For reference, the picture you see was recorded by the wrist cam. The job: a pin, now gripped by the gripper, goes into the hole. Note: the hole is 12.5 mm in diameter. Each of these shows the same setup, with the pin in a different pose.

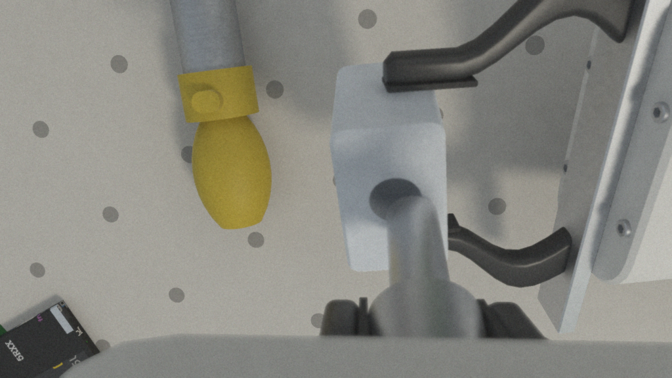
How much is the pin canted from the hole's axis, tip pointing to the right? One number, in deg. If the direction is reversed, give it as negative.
0

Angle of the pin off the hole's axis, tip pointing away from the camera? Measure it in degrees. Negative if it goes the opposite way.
0

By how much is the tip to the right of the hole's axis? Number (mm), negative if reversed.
+3.5

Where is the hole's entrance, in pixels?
[395, 200]

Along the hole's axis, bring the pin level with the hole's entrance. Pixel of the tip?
[411, 214]

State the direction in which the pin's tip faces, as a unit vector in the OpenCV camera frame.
[0.04, -0.56, 0.83]

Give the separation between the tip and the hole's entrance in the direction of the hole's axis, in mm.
0.5 mm

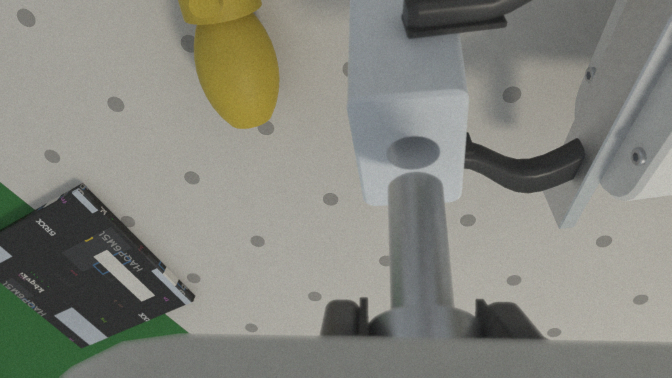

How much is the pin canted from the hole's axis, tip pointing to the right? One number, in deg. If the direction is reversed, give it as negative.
0

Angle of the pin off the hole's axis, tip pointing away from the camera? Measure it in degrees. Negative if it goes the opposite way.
0

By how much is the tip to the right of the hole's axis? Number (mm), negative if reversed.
0.0

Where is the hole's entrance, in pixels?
[413, 153]

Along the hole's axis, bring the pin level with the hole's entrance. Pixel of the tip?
[413, 153]

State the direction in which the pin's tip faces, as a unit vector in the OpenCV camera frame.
[0.03, -0.82, 0.57]

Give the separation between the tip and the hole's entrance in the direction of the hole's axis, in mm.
9.5 mm

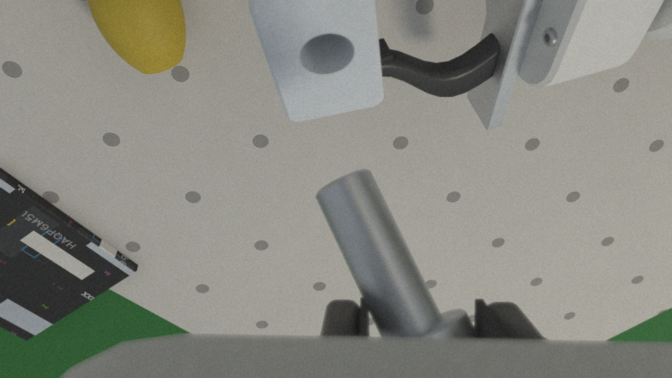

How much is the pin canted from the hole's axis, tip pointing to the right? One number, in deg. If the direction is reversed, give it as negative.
-15

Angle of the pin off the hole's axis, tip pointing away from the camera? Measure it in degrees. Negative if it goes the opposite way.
-22

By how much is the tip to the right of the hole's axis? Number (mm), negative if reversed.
-1.9

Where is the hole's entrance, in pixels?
[327, 54]

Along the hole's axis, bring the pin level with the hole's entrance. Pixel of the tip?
[320, 66]

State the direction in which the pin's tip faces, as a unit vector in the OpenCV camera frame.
[-0.43, -0.89, 0.15]

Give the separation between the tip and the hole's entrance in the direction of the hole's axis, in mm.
31.9 mm
